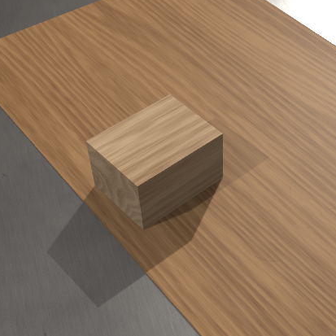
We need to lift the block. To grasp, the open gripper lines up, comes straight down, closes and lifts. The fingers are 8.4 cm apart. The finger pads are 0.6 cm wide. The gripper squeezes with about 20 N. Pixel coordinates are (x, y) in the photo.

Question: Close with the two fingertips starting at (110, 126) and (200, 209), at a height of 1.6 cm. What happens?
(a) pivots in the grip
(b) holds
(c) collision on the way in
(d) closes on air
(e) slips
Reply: b
